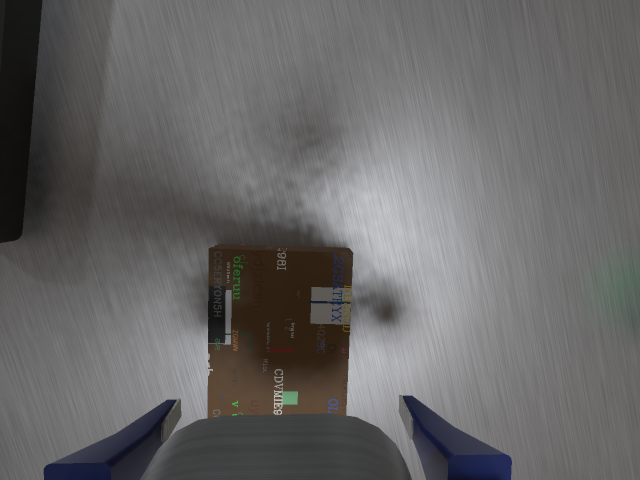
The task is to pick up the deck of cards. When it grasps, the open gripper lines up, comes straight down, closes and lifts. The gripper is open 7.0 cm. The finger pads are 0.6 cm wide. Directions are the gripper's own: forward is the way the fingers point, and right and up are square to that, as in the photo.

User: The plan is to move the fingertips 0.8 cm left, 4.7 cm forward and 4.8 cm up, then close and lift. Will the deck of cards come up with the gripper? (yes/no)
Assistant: no

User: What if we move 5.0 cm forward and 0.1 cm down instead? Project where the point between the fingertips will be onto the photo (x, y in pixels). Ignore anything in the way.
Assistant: [295, 349]

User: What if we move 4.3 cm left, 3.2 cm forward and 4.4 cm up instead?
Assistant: [182, 257]

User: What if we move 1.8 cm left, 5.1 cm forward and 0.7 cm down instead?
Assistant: [255, 362]

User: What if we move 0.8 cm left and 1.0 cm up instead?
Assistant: [265, 376]

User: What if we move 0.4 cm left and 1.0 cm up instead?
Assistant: [278, 374]

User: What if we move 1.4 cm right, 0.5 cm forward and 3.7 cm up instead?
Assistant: [332, 287]

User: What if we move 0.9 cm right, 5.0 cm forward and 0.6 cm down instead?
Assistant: [315, 361]

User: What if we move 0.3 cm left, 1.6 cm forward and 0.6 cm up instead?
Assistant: [284, 367]
